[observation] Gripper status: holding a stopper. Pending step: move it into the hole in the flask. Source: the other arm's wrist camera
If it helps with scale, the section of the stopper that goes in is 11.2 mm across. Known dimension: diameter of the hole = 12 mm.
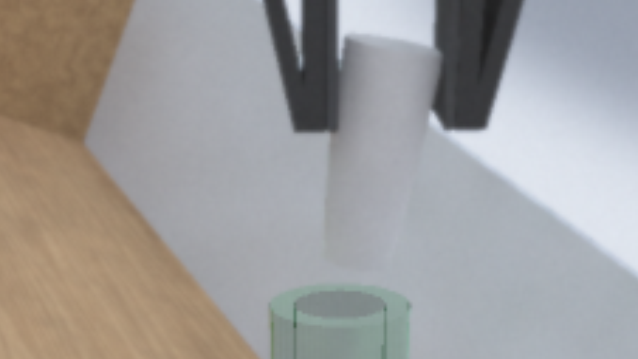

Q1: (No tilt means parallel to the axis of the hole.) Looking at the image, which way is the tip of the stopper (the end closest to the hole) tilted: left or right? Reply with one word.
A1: left
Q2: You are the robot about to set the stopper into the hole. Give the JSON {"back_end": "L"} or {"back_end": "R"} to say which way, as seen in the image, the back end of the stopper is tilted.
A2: {"back_end": "R"}
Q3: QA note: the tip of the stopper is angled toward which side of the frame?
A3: Left
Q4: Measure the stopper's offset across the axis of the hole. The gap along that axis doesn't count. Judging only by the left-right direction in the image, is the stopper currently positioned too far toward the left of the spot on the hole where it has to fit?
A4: No
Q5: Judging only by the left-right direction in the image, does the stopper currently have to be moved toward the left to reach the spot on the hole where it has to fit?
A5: Yes
